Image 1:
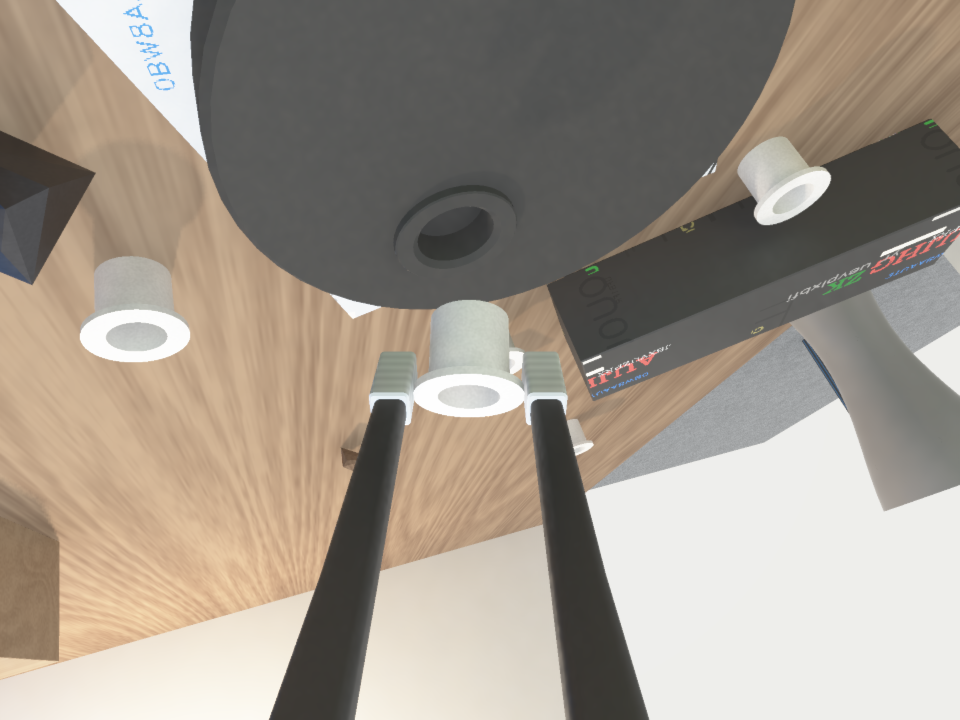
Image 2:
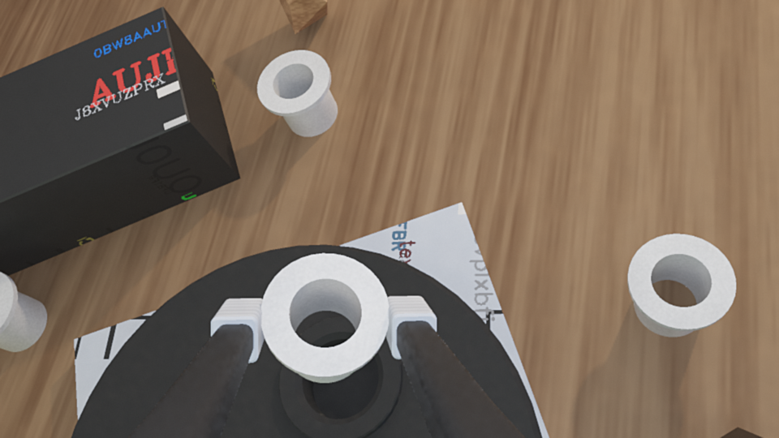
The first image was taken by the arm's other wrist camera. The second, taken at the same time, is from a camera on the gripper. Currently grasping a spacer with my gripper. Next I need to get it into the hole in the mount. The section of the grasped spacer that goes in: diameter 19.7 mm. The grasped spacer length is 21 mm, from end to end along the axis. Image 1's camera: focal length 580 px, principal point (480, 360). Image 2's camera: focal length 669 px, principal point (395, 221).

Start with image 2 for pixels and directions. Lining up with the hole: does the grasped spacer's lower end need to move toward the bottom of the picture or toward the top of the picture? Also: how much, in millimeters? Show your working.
Leading end at (325, 340), hole at (338, 376)
Gap along the axis ≈ 23.0 mm
Pushed straight in, it lands at (352, 362)
Its miss has a component of 13.4 px toward the top of the picture
Scale that way ≈ 3.77 px/mm
Offset = 13.4 / 3.77 = 3.6 mm
=> down, 3.6 mm

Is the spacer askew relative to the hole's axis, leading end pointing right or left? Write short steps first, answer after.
Leading end at (325, 340)
20 mm back along its center line: (325, 314)
If it were straight, that would be at (296, 316)
The difference has a component of 27.8 px right
At about 4.57 px/mm, that's 27.8 / 4.57 = 6.1 mm
Its tail end leans asin(6.1 / 20) = 18° that way, so its leading end points left
=> left

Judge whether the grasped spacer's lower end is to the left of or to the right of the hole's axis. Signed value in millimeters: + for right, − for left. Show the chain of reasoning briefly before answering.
Leading end at (325, 340), hole at (338, 376)
Gap along the axis ≈ 23.0 mm
Pushed straight in, it lands at (352, 362)
Its miss has a component of 13.5 px right
Scale that way ≈ 3.63 px/mm
Offset = 13.5 / 3.63 = 3.7 mm
=> 3.7
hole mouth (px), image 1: (457, 239)
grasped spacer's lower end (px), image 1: (469, 320)
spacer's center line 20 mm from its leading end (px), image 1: (469, 393)
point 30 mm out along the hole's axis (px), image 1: (493, 333)
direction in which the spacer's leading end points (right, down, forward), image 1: [0.00, -0.90, 0.44]
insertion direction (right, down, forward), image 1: [-0.30, -0.85, 0.43]
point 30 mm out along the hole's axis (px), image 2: (299, 349)
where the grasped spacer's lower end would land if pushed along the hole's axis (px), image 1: (444, 250)
